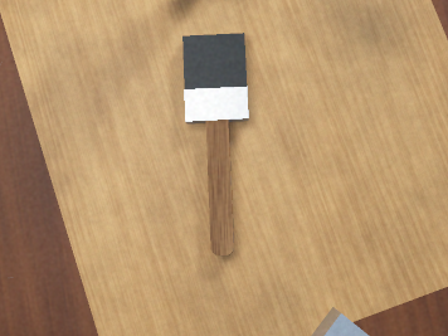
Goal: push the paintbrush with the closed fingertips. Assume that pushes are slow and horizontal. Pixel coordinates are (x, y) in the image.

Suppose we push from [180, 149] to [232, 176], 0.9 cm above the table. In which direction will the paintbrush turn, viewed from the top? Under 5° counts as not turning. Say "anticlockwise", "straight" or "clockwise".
anticlockwise
